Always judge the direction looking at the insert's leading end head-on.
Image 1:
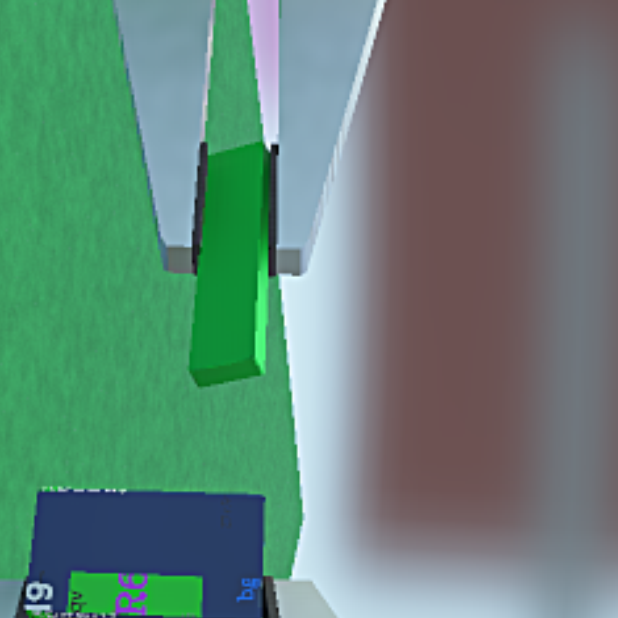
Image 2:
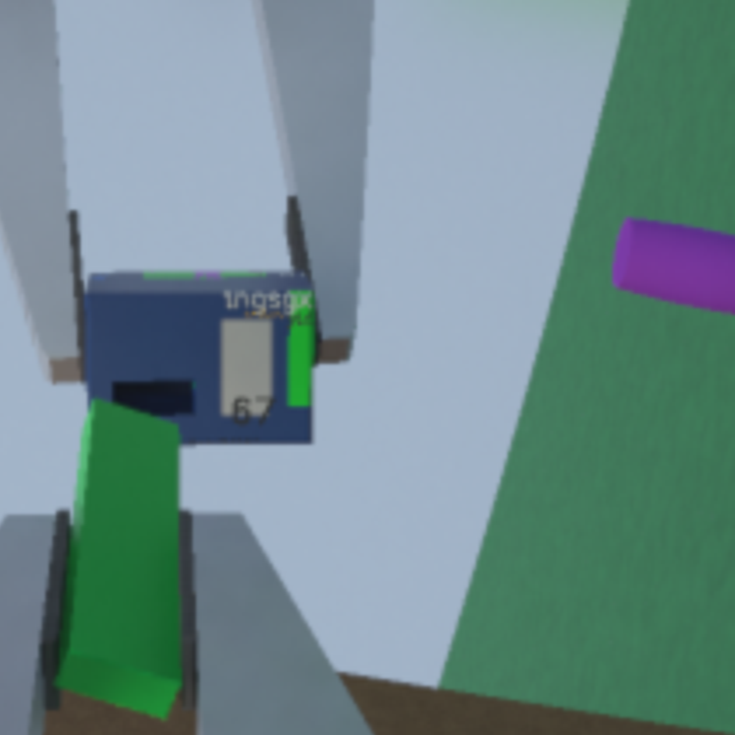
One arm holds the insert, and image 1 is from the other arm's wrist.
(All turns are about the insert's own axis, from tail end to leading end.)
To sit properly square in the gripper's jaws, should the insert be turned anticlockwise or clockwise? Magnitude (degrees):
20.2° clockwise
